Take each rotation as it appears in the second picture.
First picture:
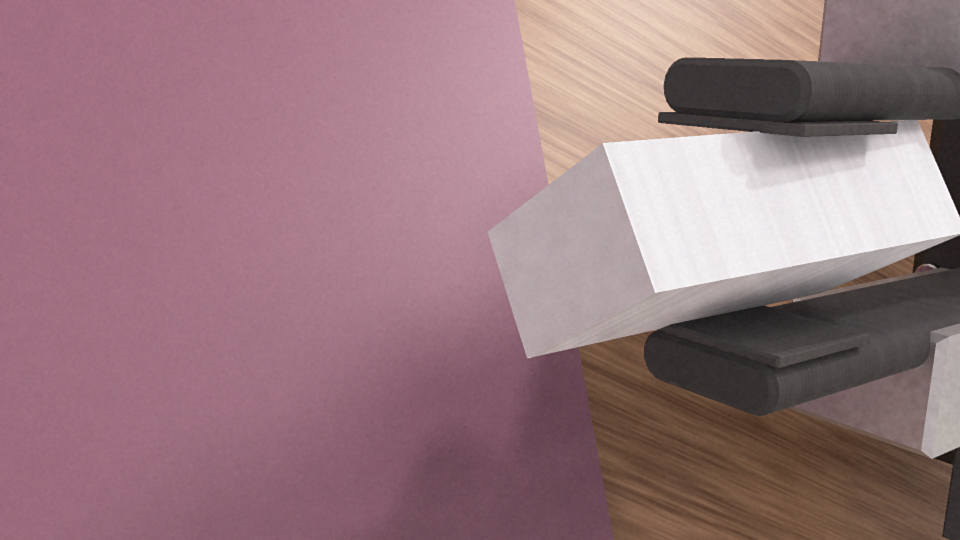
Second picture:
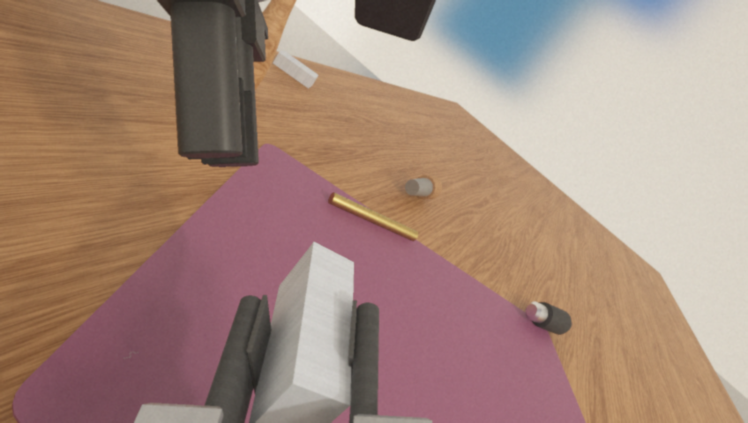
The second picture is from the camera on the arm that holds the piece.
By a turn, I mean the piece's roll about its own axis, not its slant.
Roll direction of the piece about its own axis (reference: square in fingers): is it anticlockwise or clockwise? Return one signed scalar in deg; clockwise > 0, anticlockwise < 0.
31.4
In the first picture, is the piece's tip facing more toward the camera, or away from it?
Toward
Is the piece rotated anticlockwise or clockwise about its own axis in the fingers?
Clockwise
